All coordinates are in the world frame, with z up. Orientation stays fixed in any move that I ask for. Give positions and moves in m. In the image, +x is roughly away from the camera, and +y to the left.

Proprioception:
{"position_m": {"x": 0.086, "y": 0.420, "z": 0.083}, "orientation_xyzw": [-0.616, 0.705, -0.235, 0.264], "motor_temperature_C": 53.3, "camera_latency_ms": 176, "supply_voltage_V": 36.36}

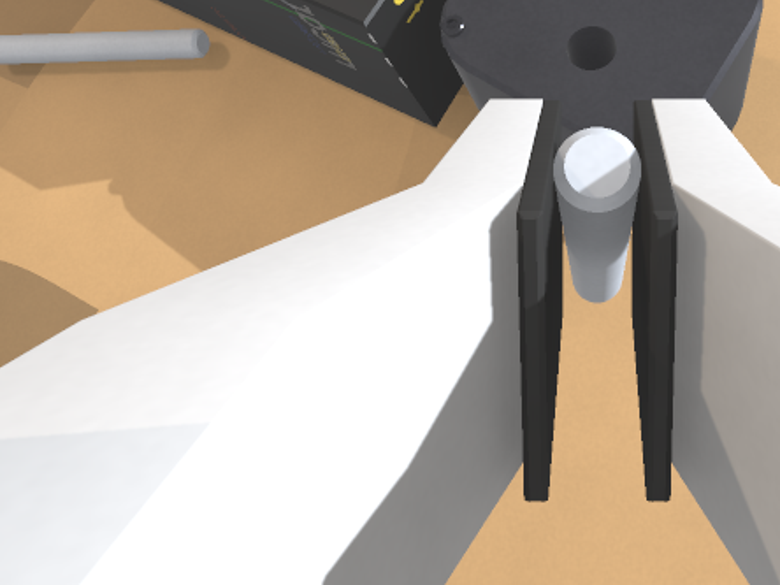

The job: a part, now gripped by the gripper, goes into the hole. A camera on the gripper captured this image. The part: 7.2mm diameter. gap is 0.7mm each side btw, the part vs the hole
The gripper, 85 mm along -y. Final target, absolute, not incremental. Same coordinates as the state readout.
{"x": 0.086, "y": 0.335, "z": 0.083}
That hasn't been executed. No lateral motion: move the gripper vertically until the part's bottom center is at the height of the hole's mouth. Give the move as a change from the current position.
{"x": 0.000, "y": 0.000, "z": -0.003}
